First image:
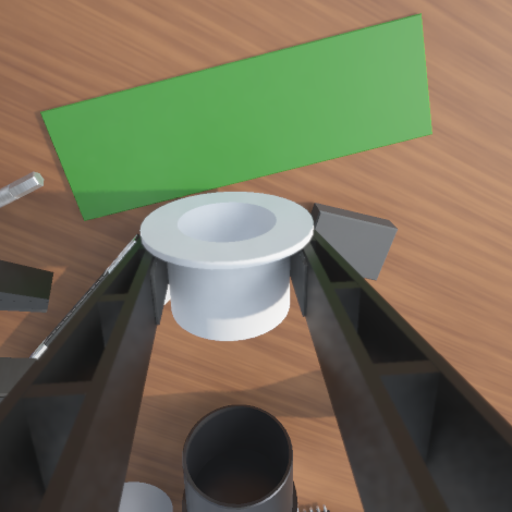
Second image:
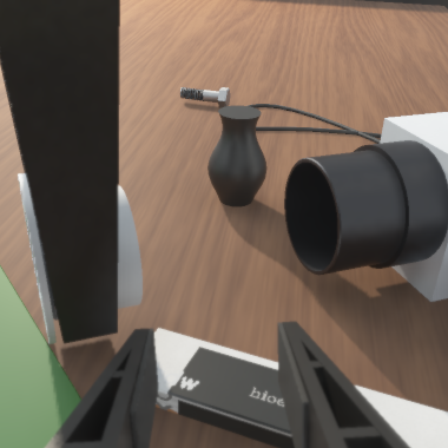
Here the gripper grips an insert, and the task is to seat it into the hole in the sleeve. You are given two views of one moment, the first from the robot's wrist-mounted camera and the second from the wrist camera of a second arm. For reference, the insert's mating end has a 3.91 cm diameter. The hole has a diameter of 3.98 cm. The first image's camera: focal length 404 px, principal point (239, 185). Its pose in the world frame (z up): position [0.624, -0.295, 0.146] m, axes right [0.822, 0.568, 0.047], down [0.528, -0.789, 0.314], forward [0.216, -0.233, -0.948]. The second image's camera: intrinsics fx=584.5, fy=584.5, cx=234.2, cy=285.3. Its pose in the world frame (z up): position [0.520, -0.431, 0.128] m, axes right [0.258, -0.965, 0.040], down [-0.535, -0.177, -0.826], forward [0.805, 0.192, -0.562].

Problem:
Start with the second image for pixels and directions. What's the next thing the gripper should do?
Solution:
It's lined up and straight, so slide it straight in.
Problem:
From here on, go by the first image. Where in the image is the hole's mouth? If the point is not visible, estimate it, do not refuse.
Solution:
(237, 449)
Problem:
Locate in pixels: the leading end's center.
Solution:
(230, 300)
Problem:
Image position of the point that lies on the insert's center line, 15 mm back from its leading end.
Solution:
(228, 261)
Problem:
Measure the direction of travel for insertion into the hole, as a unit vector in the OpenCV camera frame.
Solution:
[0.03, 0.95, 0.32]
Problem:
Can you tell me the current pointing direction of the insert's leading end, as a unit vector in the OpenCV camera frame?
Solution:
[0.03, 0.95, 0.32]
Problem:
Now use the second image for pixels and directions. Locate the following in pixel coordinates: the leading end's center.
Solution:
(127, 246)
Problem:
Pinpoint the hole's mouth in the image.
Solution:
(309, 217)
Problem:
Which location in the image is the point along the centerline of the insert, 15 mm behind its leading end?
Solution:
(80, 253)
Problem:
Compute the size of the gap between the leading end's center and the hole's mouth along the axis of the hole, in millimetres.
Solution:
66.8
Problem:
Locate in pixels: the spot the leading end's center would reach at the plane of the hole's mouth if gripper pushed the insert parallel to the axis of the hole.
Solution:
(309, 217)
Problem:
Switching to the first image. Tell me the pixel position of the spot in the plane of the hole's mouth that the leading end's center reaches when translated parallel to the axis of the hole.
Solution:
(237, 449)
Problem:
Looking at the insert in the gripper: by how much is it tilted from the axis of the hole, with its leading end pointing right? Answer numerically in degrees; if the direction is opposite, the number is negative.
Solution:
0
